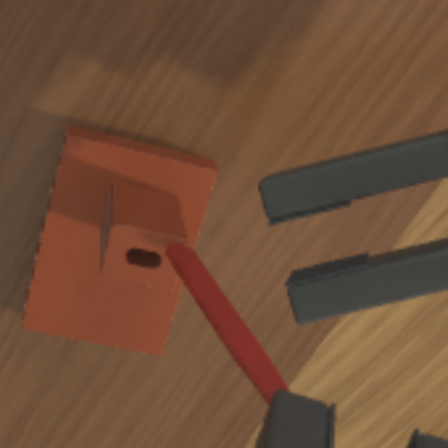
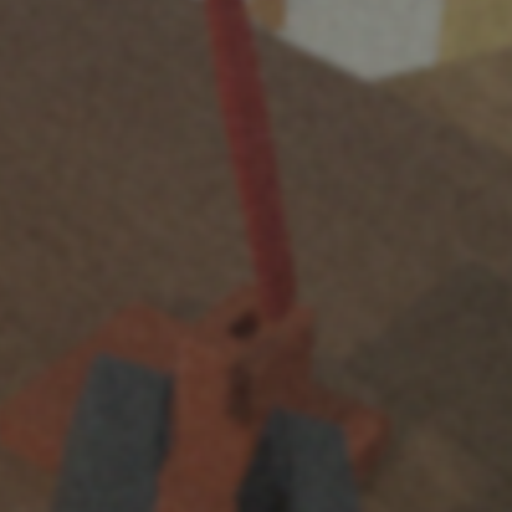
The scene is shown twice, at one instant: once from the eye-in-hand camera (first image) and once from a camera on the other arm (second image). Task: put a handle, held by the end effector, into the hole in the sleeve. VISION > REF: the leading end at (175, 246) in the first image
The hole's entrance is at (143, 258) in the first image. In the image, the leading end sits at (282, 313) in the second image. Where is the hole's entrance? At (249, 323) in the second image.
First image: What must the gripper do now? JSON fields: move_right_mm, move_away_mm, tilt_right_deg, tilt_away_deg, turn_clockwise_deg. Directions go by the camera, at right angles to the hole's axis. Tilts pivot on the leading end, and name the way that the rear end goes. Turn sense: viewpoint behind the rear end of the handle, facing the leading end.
{"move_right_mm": -10.0, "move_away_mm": 8.2, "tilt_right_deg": -14, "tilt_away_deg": -7, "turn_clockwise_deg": 0}
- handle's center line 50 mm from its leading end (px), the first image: (239, 341)
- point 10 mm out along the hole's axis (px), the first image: (144, 272)
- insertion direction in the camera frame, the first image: [-0.24, -0.44, 0.86]
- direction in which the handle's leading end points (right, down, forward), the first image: [-0.47, -0.50, 0.72]
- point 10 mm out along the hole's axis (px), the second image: (251, 283)
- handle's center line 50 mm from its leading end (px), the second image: (245, 112)
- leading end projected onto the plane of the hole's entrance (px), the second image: (279, 361)
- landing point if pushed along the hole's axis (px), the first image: (173, 230)

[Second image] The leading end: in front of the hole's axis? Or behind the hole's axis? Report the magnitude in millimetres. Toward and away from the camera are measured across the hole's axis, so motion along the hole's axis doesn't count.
in front, 11.3 mm

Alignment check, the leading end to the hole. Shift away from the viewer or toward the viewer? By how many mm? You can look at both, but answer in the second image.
away, 11.3 mm
